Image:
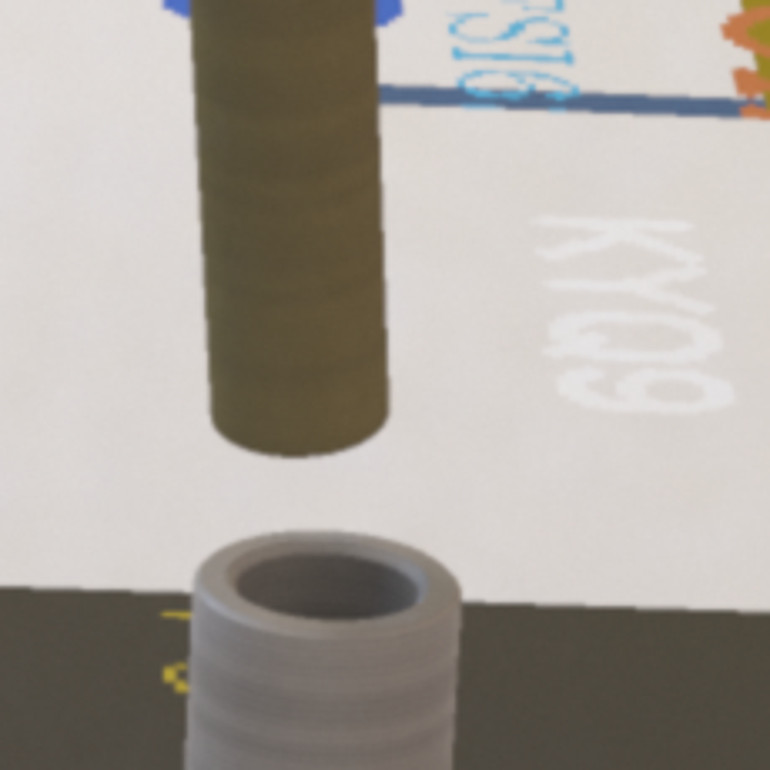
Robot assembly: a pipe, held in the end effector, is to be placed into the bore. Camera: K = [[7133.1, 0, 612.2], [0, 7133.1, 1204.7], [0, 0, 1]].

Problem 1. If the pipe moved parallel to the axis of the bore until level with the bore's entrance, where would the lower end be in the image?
(293, 563)
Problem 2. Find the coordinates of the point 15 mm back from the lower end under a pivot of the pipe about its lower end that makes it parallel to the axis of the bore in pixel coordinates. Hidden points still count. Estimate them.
(311, 171)
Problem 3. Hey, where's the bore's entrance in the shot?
(327, 579)
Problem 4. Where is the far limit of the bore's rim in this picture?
(329, 544)
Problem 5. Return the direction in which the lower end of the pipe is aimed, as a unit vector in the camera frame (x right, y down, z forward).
[0.01, 0.80, 0.60]
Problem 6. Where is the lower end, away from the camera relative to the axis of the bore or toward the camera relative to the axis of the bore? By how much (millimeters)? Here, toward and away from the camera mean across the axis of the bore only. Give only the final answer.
2.2 mm away
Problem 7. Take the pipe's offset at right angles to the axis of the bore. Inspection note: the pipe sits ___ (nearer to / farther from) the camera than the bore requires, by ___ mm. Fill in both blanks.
Farther from, 2.2 mm
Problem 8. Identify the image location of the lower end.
(300, 412)
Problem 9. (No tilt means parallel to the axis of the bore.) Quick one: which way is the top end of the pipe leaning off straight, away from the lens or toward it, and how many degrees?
Toward the lens, 9°
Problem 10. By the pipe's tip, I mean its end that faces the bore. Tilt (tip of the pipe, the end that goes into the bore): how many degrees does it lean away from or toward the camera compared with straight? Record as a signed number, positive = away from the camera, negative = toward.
9°
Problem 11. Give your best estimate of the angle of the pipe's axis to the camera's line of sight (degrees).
60
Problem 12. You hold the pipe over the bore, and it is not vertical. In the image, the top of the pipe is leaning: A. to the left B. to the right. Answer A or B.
A
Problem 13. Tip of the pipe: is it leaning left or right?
Right.
